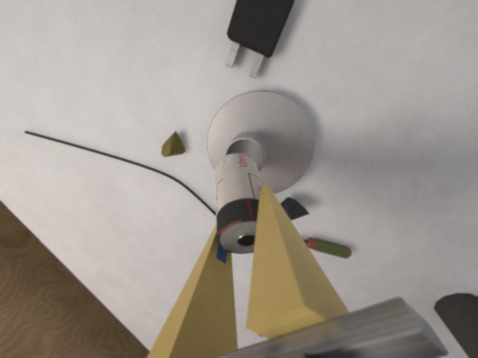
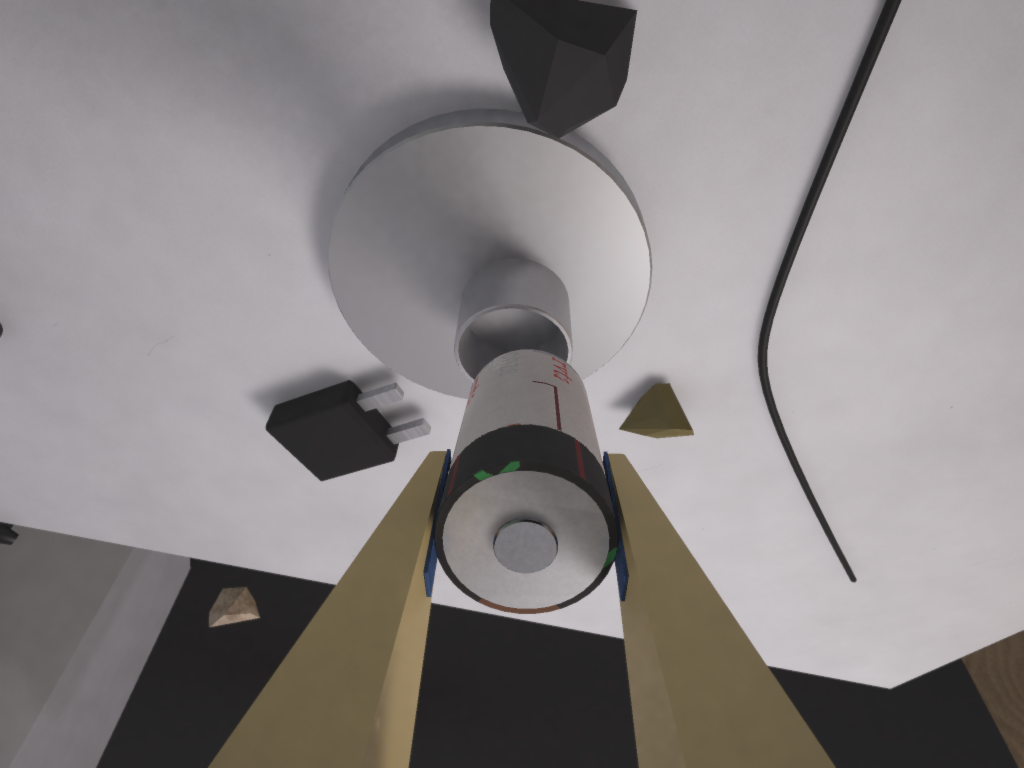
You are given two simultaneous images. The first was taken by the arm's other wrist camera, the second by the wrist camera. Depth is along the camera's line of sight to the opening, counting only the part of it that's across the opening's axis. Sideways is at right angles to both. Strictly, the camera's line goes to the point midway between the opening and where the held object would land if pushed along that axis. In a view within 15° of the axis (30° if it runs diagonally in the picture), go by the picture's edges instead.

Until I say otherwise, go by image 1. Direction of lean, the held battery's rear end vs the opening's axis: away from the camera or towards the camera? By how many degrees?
away, 9 degrees

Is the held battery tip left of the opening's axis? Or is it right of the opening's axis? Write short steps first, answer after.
Tip at (236, 170), opening at (244, 158)
Gap along the axis ≈ 21.7 mm
Pushed straight in, it lands at (240, 161)
Its miss has a component of 2.6 px left
Scale that way ≈ 1.14 px/mm
Offset = 2.6 / 1.14 = 2.3 mm
Final answer: left

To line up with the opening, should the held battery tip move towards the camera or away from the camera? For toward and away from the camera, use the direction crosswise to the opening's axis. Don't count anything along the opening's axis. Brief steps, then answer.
Image 1: tip at (236, 170), opening at (244, 158)
Image 2: tip at (528, 405), opening at (513, 353)
Let g be the gap along the axis, d the offset away from image 1's camera, and s the offset to the right in image 1
s ≈ -2.3 mm
In image 1 it looks 11.3 mm out along the axis: 0.35 g + 0.94 d + 0.02 s = 11.3
In image 2 it looks 14.2 mm out along the axis: 0.64 g - 0.34 d - 0.68 s = 14.2
Solving: g = 21.8 mm, d = 3.9 mm
Final answer: towards

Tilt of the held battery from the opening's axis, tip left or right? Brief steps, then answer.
Tip at (236, 170)
50 mm back along its center line: (244, 222)
If it were straight, that would be at (220, 204)
The difference has a component of 29.3 px right
At about 1.75 px/mm, that's 29.3 / 1.75 = 16.7 mm
Its rear end leans asin(16.7 / 50) = 20° that way, so its tip points left
Final answer: left
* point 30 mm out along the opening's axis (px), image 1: (239, 171)
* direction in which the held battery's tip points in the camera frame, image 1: [-0.11, -0.64, 0.76]
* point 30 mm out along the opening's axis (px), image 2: (510, 426)
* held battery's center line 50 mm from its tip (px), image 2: (526, 508)
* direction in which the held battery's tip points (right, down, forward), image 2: [0.03, -0.37, 0.93]
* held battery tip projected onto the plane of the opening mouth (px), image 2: (528, 354)

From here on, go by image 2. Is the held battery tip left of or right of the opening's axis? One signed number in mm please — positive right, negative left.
4.6

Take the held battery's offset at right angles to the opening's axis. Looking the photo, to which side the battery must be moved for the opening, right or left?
Left
